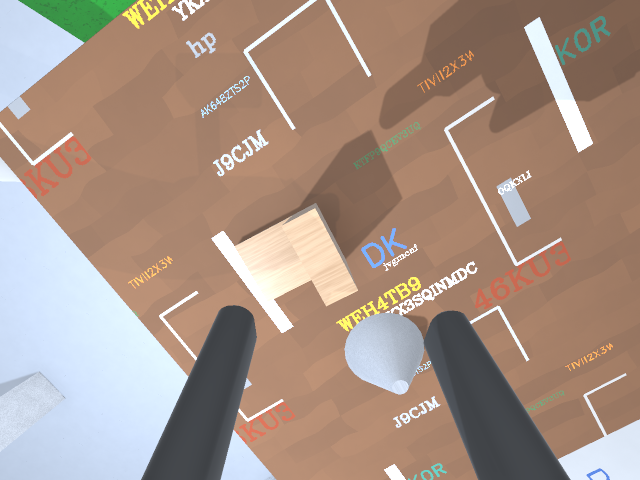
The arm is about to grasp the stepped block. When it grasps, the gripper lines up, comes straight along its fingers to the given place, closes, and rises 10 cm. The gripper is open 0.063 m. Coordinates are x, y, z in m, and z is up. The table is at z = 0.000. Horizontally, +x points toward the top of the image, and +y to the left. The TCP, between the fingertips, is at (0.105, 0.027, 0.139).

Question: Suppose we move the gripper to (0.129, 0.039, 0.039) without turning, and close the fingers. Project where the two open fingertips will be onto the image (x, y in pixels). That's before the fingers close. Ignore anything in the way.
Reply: (271, 225) and (356, 227)

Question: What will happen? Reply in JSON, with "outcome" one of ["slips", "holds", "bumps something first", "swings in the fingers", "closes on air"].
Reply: {"outcome": "holds"}

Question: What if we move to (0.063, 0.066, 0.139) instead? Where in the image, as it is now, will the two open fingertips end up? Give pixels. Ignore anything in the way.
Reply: (162, 421) and (320, 424)

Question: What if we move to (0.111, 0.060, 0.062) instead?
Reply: (234, 256) and (329, 258)

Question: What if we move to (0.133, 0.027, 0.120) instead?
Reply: (263, 239) and (412, 243)

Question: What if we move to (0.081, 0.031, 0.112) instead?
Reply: (263, 340) and (391, 343)

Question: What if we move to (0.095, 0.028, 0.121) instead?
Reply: (264, 323) and (405, 326)

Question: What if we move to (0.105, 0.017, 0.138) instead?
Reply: (283, 323) and (450, 327)

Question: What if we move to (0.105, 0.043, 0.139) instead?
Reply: (213, 324) and (382, 328)
